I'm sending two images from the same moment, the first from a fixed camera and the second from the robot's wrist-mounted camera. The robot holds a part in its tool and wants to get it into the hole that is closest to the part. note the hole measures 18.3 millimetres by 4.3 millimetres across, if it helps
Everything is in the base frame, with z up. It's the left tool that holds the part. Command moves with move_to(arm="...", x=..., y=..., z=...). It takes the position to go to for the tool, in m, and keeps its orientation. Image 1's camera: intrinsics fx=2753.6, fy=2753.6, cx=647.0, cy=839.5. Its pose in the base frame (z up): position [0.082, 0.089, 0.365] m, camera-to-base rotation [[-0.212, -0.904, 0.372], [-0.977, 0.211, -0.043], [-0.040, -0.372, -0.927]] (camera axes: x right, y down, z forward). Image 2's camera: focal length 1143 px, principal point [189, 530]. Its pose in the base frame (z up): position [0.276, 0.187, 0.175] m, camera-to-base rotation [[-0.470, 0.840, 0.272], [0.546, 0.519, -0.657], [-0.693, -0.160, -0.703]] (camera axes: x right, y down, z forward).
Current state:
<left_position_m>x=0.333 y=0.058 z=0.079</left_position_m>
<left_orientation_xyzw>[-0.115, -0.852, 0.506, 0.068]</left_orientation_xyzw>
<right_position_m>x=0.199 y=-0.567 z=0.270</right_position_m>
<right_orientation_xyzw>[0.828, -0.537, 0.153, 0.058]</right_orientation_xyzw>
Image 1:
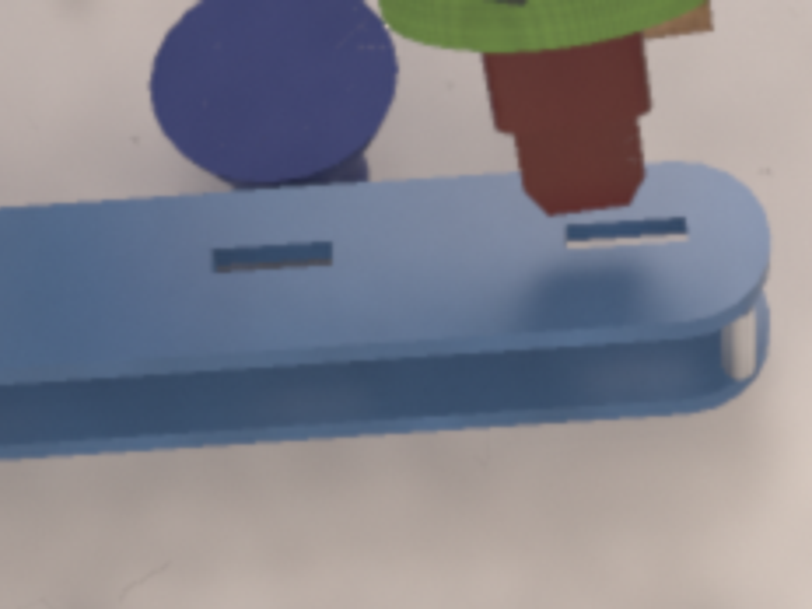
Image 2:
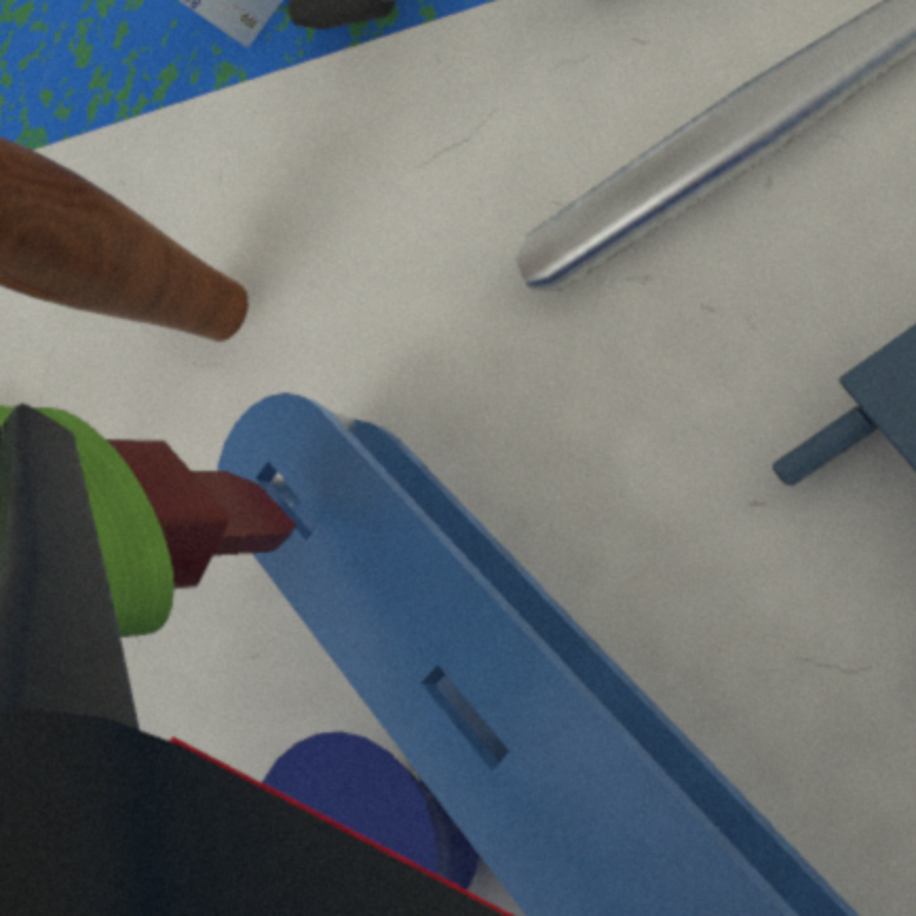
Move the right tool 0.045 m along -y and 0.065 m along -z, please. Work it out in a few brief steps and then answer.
Now at x=0.199 y=-0.567 z=0.270
Move by x=0.000 y=-0.045 z=-0.065
x: 0.199 + 0.000 = 0.199
y: -0.567 - 0.045 = -0.612
z: 0.270 - 0.065 = 0.205
Answer: move_to(arm="right", x=0.199, y=-0.612, z=0.205)
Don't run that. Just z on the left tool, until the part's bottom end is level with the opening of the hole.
move_to(arm="left", x=0.333, y=0.058, z=0.071)
